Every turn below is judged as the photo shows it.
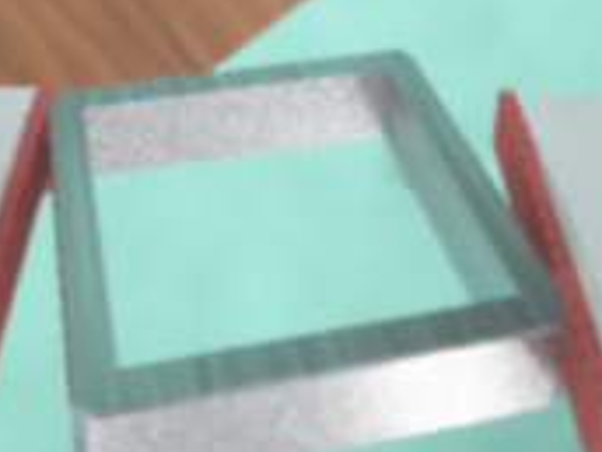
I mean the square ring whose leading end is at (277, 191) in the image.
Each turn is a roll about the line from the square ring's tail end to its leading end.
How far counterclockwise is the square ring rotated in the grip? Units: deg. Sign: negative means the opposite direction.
+13
